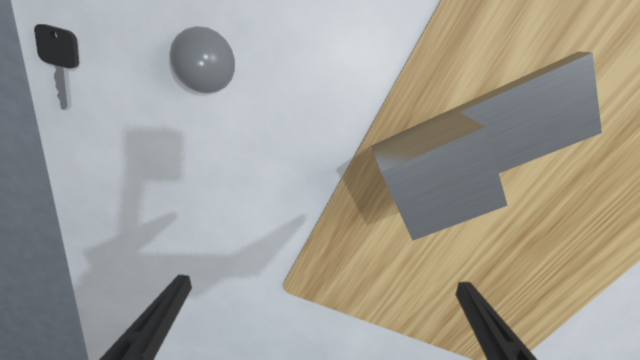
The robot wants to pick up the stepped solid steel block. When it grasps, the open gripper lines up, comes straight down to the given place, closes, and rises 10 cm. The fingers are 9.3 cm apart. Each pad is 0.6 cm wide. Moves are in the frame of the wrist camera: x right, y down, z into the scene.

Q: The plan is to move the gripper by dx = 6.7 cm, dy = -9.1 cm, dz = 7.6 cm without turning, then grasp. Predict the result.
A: The fingers miss it, and close on air.
